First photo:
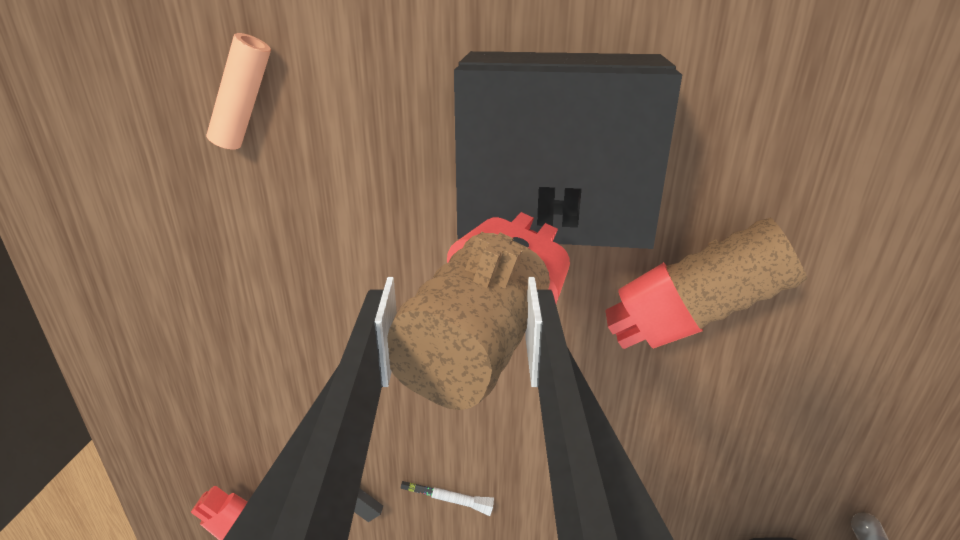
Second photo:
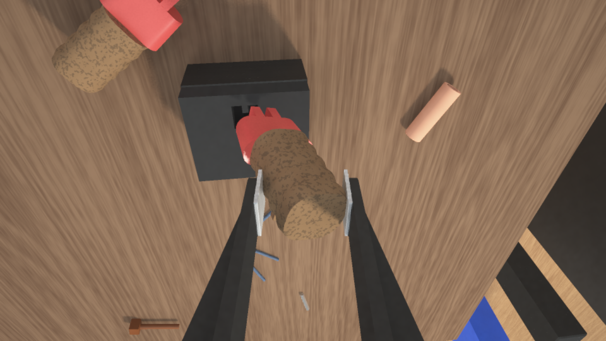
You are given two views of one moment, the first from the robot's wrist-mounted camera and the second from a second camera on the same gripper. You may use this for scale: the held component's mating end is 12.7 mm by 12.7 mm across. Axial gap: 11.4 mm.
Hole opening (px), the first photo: [558, 207]
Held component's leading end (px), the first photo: [533, 236]
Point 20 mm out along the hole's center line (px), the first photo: [558, 232]
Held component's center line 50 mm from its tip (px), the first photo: [473, 314]
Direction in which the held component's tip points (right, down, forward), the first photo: [0.37, -0.42, 0.83]
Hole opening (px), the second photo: [245, 117]
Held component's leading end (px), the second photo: [260, 118]
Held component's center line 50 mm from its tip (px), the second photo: [296, 181]
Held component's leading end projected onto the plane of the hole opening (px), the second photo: [259, 106]
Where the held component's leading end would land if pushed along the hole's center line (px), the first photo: [534, 222]
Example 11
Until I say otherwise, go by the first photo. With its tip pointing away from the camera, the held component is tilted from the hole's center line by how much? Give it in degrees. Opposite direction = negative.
1
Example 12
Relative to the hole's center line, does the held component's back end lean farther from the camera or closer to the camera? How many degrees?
Closer, 1 degree
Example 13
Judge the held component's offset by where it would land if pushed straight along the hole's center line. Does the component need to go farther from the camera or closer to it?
Closer to the camera, by 5.6 mm.
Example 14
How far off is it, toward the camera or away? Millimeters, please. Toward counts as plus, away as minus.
-5.6 mm
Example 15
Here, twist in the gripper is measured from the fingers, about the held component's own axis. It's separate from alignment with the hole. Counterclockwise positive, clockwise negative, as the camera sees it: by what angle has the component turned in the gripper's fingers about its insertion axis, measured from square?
-17°
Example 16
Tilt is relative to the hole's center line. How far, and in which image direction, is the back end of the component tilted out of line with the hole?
15° to the left
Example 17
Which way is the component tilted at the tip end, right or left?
Right
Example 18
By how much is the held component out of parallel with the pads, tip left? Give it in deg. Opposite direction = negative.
-22
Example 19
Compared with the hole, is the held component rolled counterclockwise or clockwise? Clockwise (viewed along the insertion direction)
Clockwise
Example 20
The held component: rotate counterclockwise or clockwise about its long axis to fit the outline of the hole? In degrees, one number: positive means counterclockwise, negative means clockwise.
17
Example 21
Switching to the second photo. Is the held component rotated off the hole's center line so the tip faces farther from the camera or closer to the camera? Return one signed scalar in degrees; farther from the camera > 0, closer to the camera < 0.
0
